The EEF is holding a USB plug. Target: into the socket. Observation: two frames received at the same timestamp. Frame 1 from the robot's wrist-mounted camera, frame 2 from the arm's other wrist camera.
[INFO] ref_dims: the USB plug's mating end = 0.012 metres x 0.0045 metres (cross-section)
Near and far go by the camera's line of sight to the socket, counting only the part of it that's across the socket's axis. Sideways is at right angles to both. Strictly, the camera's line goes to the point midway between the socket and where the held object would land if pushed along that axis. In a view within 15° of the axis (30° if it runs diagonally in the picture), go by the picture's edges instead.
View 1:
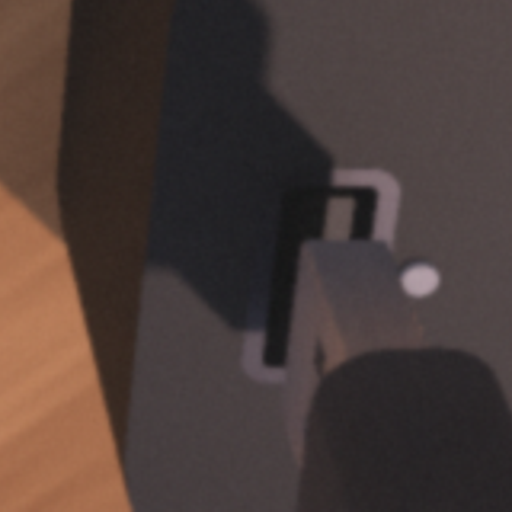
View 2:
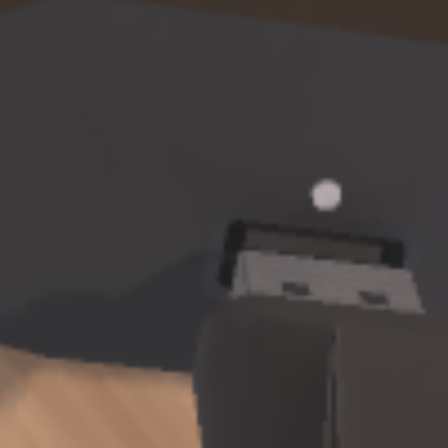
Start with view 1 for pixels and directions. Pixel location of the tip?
[331, 324]

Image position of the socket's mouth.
[319, 277]

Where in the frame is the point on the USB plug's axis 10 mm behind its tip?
[378, 456]

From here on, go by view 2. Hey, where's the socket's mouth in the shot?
[312, 263]

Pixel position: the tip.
[319, 288]

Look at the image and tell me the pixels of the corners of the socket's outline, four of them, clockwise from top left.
[228, 218], [408, 241], [393, 307], [216, 286]

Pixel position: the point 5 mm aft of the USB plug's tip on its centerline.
[327, 319]

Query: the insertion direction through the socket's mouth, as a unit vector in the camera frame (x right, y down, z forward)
[-0.11, -0.40, 0.91]

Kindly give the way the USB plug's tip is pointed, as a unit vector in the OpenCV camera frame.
[-0.11, -0.39, 0.91]

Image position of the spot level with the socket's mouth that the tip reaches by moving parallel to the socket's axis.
[314, 265]

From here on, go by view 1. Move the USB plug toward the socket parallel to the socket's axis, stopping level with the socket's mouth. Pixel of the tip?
[316, 280]

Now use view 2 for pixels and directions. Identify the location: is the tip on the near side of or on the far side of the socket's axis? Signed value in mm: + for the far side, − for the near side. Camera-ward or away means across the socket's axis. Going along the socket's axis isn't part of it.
0.2

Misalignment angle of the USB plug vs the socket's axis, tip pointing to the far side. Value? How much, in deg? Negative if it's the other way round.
1

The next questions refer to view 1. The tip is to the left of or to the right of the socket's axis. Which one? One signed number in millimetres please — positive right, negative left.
-0.2
